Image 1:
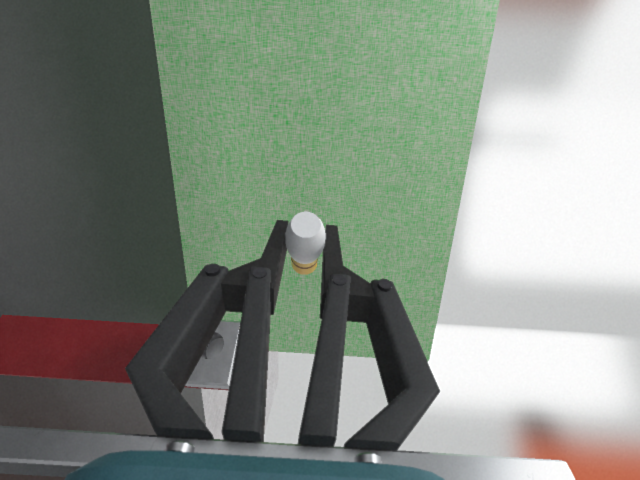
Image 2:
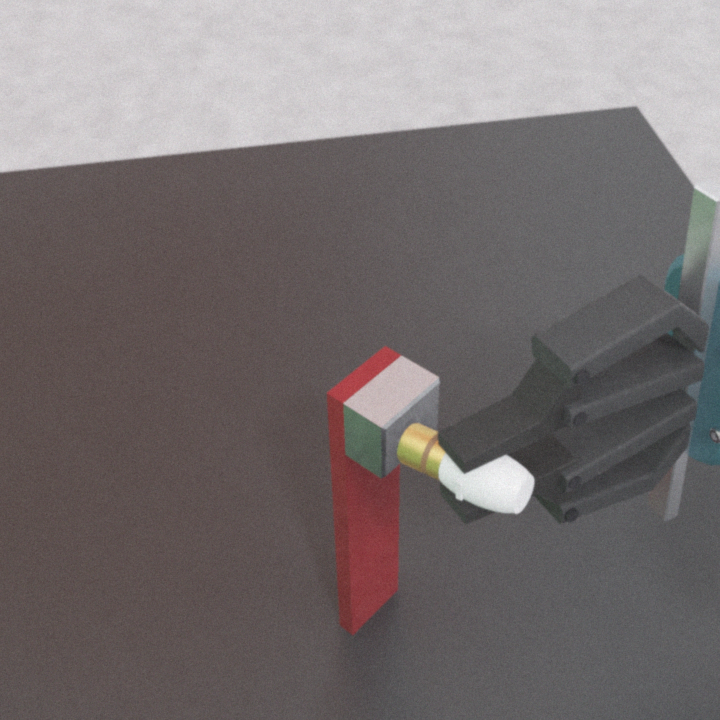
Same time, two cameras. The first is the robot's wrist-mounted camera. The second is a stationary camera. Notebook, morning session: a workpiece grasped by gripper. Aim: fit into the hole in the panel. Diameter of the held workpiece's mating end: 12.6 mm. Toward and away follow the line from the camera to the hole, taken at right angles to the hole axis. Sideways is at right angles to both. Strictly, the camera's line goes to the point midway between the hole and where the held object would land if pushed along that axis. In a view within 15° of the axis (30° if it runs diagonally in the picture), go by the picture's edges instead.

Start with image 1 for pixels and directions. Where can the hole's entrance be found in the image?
[210, 345]

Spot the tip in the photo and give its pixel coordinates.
[304, 262]

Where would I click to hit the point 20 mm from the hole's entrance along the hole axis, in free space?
[195, 335]

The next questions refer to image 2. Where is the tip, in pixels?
[408, 442]

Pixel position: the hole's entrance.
[408, 433]

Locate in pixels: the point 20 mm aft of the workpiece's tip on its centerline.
[466, 468]

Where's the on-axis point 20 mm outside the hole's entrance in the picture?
[452, 461]

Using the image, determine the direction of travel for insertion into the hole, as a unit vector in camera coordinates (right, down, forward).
[-0.75, -0.45, 0.49]

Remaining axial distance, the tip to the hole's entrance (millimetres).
28 mm

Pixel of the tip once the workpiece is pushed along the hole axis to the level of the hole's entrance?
[337, 397]

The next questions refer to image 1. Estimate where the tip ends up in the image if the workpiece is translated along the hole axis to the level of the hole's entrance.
[307, 286]

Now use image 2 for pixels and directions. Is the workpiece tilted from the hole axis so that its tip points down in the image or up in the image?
Down

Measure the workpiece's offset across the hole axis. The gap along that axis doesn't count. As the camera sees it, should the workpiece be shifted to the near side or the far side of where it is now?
the far side

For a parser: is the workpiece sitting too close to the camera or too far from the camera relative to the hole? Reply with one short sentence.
It is too close to the camera.

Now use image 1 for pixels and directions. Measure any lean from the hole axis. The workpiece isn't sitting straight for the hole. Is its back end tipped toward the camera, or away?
Toward

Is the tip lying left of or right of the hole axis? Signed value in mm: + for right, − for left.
58

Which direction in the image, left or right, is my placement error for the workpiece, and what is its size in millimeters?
Right, 58 mm
